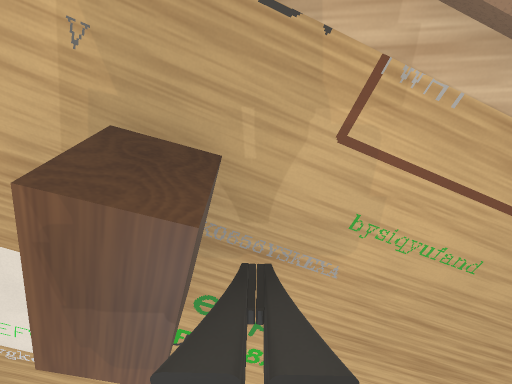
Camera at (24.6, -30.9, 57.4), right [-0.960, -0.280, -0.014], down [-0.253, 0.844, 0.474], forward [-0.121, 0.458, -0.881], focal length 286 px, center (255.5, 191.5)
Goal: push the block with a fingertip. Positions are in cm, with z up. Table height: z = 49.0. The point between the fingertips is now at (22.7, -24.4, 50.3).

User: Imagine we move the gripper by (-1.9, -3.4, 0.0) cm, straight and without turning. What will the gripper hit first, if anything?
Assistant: Nothing
